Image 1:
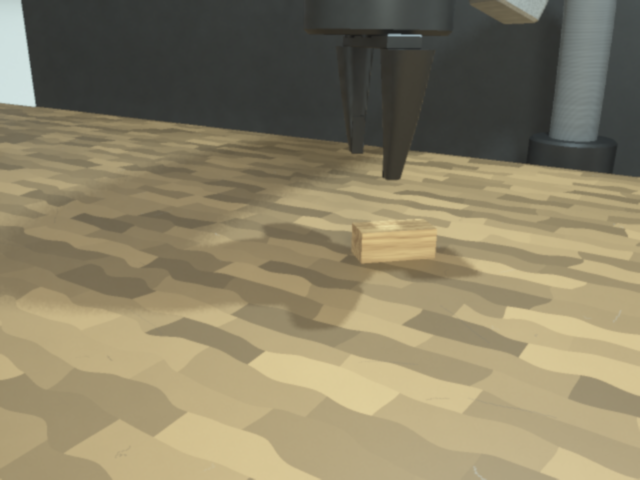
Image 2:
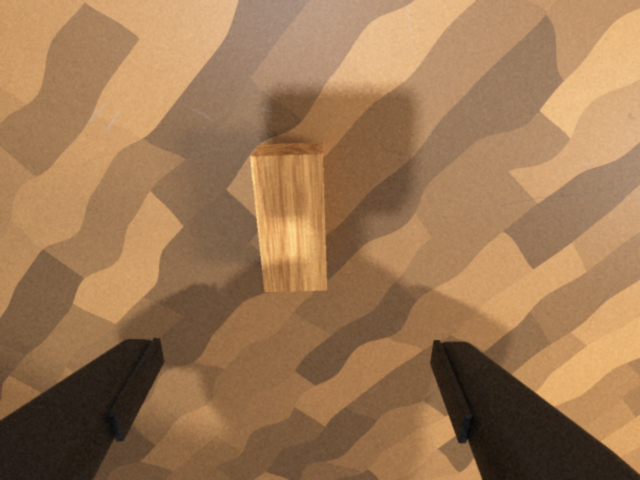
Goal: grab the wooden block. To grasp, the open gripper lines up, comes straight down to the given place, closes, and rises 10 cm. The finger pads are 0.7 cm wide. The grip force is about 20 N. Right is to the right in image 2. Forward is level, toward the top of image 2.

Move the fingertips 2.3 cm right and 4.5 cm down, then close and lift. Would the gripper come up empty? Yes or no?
Yes

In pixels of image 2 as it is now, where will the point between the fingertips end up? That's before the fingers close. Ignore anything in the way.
[373, 262]

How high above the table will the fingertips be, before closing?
0.9 cm

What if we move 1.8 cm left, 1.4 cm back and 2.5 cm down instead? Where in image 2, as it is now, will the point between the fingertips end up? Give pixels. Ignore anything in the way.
[243, 332]

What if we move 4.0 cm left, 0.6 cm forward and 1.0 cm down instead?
[140, 304]

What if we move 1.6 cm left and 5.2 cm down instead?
[260, 253]
